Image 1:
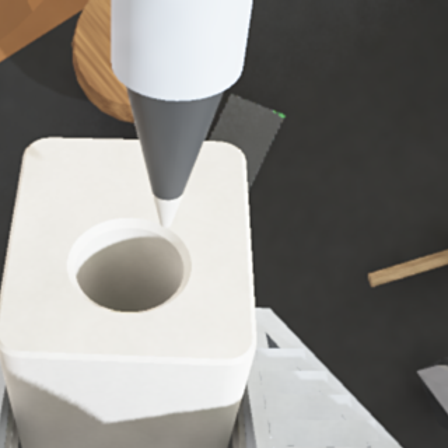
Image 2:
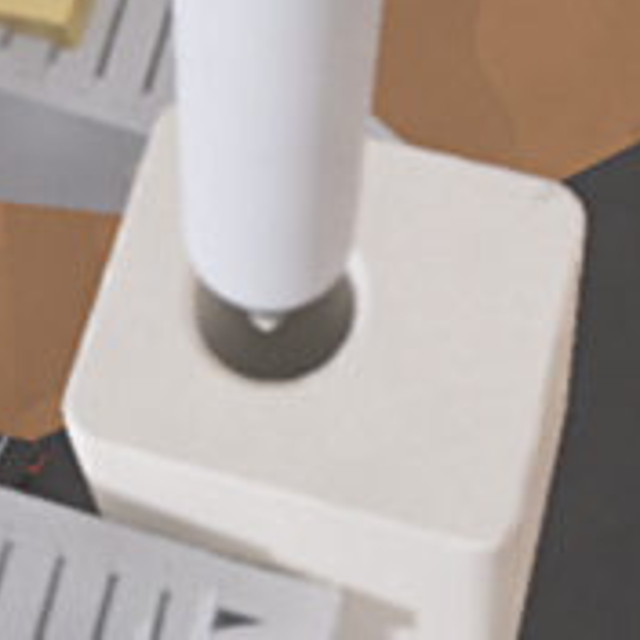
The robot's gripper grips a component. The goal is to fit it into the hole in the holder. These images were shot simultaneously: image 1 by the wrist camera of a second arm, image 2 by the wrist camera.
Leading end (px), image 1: [165, 223]
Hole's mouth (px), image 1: [129, 263]
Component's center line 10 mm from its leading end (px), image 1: [171, 141]
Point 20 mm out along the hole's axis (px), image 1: [132, 110]
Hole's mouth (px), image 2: [274, 296]
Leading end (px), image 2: [267, 320]
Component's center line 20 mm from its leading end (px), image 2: [271, 211]
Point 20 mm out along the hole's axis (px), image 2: [257, 184]
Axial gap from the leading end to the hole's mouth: 5 mm
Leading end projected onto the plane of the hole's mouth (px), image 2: [272, 348]
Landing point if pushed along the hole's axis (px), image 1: [162, 259]
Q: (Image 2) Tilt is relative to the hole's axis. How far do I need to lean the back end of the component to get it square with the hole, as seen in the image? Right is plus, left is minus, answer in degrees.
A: -4°
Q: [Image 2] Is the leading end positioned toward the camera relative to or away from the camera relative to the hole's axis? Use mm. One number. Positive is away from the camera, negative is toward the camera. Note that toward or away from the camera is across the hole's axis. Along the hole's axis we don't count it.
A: -4
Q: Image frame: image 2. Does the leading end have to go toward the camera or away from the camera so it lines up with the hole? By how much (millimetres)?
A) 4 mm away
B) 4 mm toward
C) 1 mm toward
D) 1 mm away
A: A
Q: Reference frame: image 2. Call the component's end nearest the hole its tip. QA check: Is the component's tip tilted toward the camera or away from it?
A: The tip is tilted 2° away from the camera.
